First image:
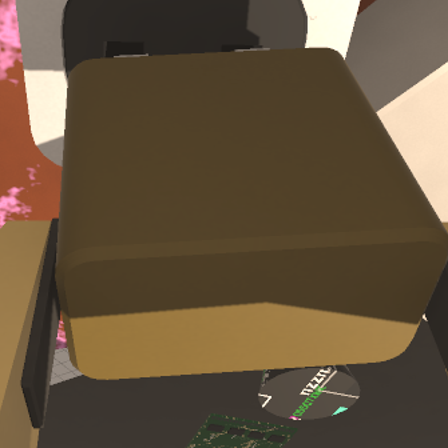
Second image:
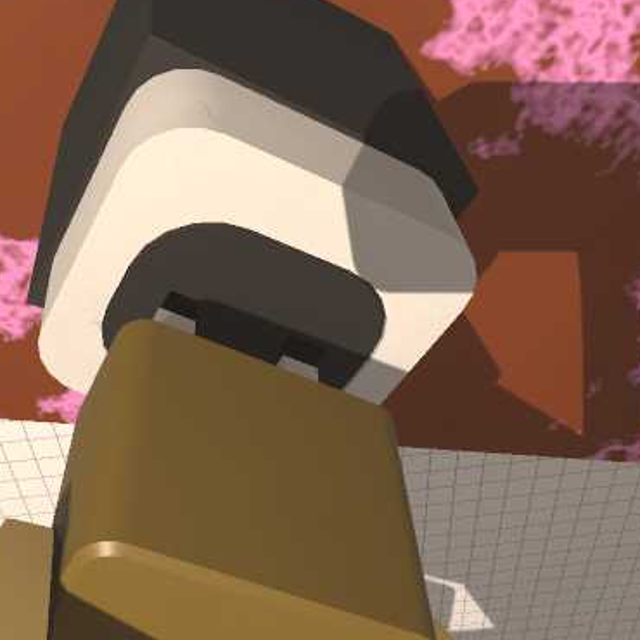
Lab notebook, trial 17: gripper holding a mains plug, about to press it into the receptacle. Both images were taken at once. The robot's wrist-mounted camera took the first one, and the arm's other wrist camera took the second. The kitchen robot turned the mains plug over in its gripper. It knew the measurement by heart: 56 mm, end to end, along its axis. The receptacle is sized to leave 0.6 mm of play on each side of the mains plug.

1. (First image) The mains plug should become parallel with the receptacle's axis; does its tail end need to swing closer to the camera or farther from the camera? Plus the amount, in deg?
closer, 1 degree
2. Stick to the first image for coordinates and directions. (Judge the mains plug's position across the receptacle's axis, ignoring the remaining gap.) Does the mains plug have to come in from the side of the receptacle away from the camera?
No
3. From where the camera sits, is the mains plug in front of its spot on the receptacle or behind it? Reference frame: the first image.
in front
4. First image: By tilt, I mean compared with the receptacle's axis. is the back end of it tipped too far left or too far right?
right
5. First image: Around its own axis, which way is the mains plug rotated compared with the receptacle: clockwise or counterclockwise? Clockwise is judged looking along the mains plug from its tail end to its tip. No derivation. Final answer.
counterclockwise
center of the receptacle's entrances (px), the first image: (182, 55)
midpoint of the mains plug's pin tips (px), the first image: (191, 60)
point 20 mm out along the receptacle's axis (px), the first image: (185, 119)
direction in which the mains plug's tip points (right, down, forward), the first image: [-0.05, -0.63, 0.77]
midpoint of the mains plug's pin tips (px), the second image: (234, 345)
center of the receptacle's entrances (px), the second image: (244, 332)
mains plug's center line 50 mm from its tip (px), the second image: (230, 615)
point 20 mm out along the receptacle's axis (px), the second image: (254, 419)
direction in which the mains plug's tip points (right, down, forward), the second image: [0.03, -0.61, 0.79]
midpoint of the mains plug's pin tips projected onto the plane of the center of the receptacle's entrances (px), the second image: (233, 333)
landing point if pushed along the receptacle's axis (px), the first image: (190, 51)
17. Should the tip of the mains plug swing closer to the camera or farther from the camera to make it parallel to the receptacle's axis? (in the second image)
closer
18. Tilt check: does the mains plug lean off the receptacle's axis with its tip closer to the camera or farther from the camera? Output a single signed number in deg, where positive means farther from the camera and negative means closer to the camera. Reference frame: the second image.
+3
